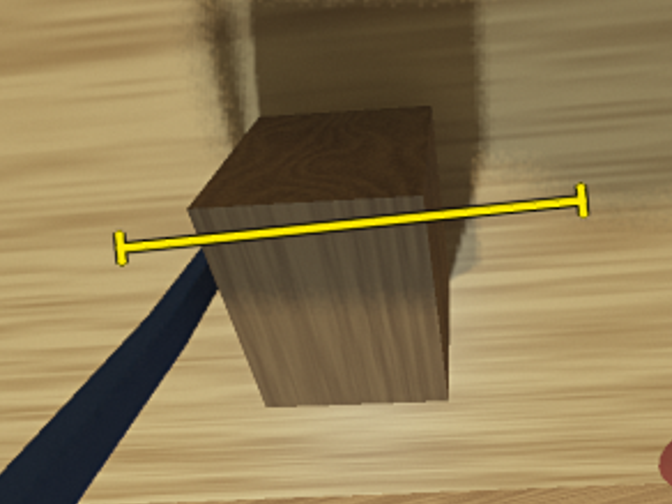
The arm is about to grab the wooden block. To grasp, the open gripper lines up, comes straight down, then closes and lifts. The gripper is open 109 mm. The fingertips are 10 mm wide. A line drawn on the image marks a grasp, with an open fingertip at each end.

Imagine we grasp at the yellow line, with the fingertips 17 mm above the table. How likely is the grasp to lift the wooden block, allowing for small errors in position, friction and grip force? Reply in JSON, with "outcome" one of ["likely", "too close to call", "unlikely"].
{"outcome": "likely"}
